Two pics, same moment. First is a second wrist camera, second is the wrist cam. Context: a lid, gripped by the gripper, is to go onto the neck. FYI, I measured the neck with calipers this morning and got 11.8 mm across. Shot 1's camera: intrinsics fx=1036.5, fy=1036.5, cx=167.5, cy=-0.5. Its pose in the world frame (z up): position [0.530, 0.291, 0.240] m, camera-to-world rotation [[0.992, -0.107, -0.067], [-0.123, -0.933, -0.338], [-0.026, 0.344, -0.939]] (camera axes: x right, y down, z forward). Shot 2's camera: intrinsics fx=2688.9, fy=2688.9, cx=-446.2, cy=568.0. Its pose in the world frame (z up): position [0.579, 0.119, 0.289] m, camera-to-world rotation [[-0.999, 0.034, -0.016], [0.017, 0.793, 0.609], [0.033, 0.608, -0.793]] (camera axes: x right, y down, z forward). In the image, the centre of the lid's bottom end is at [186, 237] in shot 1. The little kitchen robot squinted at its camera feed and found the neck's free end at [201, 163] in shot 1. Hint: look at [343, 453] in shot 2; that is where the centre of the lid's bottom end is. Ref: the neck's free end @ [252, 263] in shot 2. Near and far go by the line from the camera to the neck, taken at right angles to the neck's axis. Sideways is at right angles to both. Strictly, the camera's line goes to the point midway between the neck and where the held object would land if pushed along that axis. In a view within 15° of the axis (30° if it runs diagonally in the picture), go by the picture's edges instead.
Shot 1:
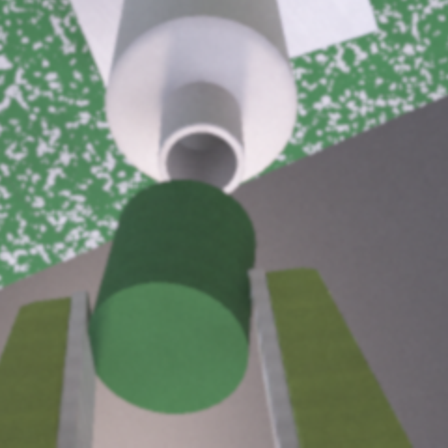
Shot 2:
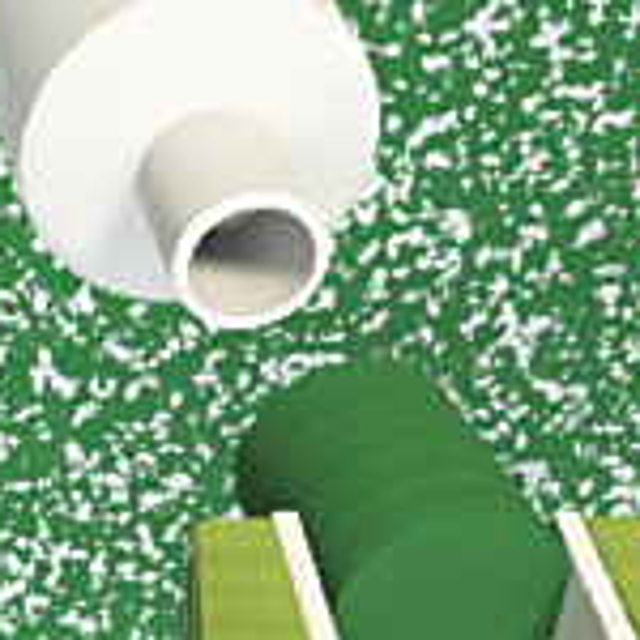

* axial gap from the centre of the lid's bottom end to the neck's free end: 21.2 mm
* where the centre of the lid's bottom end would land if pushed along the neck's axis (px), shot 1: [187, 148]

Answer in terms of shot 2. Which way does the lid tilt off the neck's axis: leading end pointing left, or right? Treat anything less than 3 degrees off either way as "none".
left
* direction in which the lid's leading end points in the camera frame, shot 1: [0.12, -0.38, 0.92]
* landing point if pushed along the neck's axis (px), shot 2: [268, 291]
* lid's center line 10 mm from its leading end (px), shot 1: [176, 294]

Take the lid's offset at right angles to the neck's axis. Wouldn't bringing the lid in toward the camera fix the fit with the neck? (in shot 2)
Yes
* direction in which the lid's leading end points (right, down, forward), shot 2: [-0.13, -0.58, 0.80]
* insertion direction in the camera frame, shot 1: [0.03, -0.34, 0.94]
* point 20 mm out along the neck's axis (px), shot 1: [202, 249]
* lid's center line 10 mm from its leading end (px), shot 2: [398, 536]
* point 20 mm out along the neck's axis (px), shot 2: [321, 414]

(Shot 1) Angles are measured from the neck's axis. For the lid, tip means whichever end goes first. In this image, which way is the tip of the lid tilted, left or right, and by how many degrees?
Right, 5.3 degrees

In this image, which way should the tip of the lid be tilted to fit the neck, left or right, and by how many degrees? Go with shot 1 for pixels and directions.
Left, 5.3 degrees
